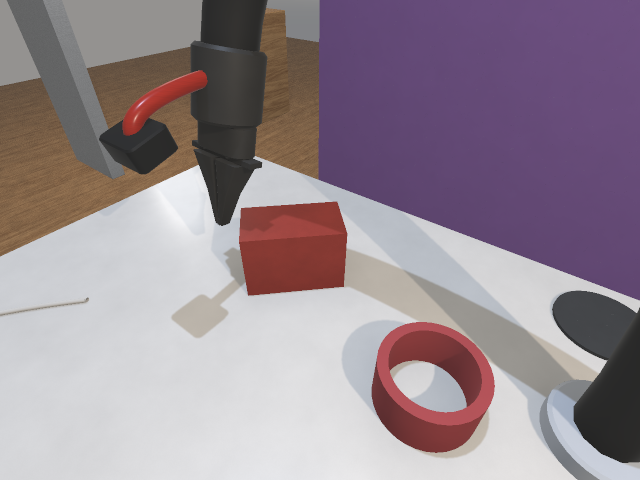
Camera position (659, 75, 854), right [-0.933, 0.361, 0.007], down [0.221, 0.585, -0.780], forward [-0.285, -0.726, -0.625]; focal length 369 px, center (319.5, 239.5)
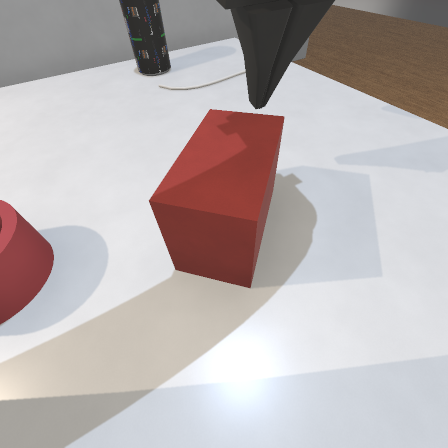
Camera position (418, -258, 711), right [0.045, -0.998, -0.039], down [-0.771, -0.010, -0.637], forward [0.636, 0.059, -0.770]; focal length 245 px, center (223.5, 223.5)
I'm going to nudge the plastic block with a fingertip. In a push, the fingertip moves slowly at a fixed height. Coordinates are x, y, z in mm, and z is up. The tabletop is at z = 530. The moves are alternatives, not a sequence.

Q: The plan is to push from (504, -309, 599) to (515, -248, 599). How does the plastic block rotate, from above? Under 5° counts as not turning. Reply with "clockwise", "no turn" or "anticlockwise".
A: clockwise

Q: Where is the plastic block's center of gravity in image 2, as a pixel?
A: (229, 194)

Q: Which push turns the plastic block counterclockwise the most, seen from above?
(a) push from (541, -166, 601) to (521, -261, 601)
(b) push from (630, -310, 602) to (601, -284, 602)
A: (a)
